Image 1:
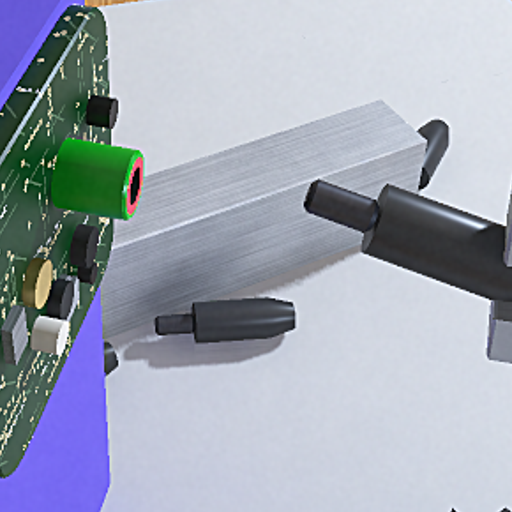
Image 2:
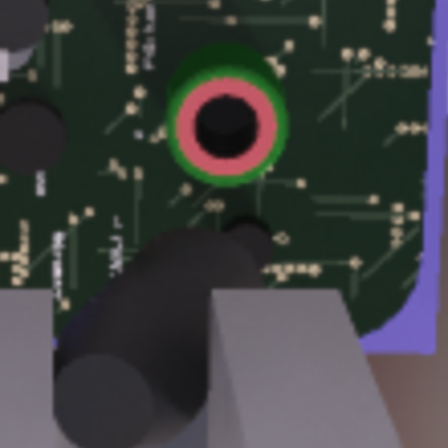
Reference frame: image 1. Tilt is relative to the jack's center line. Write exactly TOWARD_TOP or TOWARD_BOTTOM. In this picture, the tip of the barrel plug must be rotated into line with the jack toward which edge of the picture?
TOWARD_BOTTOM
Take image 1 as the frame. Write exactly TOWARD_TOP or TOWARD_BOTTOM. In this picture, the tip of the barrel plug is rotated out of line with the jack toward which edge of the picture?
TOWARD_TOP
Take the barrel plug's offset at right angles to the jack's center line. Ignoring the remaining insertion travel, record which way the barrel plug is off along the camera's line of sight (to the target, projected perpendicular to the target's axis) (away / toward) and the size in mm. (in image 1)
Away, 4.3 mm
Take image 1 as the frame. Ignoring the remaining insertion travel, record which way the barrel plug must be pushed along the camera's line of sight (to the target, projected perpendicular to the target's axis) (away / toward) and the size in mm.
Toward, 4.3 mm
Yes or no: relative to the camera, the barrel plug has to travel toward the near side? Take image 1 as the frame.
Yes
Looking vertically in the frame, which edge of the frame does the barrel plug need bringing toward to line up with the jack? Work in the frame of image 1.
The bottom edge
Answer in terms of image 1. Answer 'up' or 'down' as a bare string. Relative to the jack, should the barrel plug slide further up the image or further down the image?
down
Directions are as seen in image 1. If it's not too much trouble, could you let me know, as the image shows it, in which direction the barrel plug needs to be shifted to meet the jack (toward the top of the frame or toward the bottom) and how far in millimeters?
Toward the bottom of the frame, 3.5 mm
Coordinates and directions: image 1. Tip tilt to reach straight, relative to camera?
9° away from the camera.
